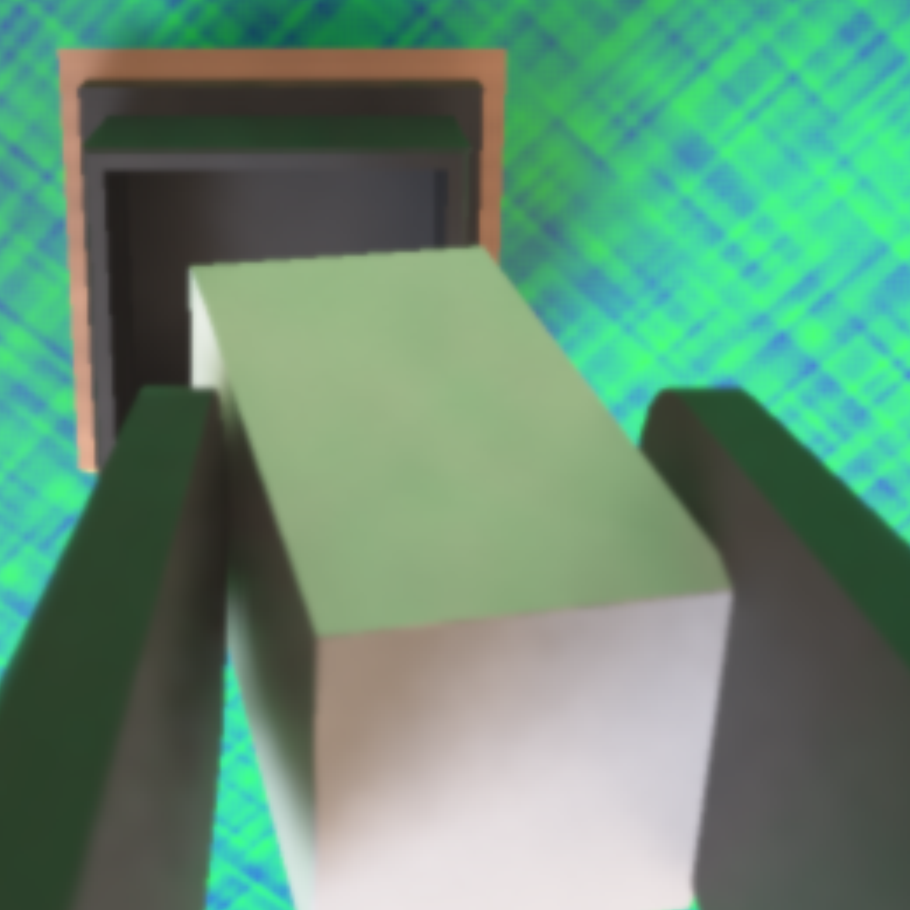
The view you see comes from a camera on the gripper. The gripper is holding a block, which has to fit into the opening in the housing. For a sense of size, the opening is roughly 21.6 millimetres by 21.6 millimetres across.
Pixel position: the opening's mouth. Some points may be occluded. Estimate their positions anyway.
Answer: (277, 334)

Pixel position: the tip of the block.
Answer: (336, 388)

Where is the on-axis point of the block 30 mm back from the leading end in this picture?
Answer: (499, 738)

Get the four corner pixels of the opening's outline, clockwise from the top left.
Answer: (103, 169), (448, 169), (440, 490), (116, 490)

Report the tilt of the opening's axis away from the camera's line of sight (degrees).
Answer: 16 degrees

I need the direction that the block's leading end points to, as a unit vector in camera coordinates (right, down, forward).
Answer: [-0.21, -0.45, 0.87]

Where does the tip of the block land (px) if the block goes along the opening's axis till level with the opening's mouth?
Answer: (334, 316)

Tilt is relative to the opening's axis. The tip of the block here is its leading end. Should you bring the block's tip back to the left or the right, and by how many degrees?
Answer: The right, 12°

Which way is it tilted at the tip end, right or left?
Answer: left

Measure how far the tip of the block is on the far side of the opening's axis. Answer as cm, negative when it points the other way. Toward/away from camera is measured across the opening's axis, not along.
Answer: -0.14

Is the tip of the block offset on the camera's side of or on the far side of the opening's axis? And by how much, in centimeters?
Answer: Camera's side, 0.14 cm

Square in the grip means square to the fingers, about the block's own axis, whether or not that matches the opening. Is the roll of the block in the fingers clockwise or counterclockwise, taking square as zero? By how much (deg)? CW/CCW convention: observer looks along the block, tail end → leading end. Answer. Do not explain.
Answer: Clockwise, 1 degree

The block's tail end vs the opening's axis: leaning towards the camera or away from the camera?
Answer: Away

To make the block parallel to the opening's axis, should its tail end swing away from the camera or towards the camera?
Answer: Towards

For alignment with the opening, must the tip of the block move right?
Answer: No

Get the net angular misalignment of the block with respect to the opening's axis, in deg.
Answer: 16 degrees
